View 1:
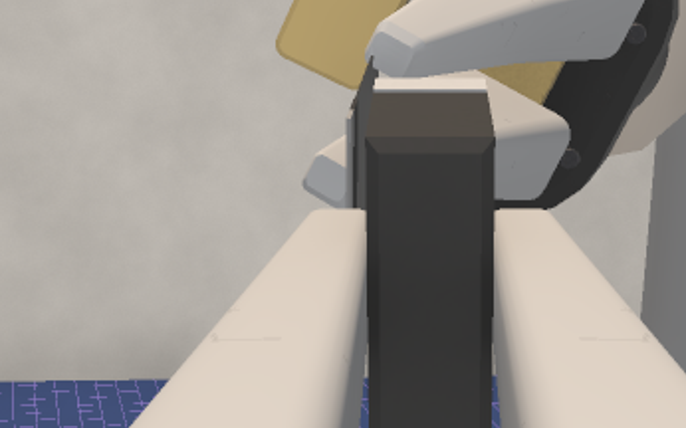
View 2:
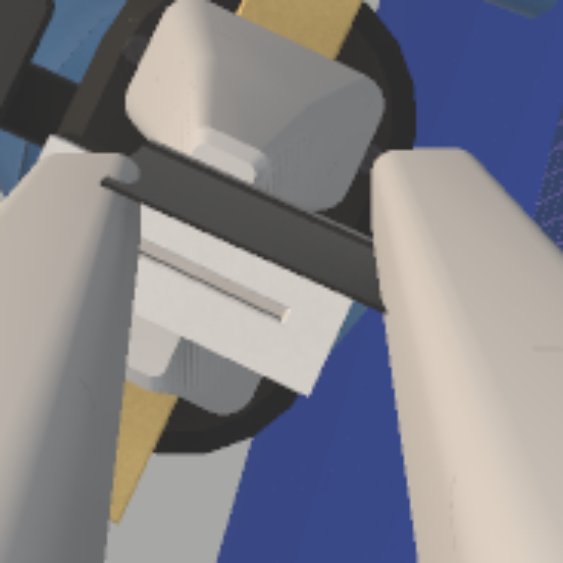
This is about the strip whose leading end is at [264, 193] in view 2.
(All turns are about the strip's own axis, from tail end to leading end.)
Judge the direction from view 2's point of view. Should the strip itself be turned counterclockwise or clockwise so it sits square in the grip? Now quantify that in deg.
25° counterclockwise
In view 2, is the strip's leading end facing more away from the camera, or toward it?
Away
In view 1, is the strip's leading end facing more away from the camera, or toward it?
Toward
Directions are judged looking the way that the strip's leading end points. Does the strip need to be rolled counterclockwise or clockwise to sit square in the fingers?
Counterclockwise
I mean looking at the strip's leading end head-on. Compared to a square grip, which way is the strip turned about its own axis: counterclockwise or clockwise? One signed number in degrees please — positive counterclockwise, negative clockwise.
25
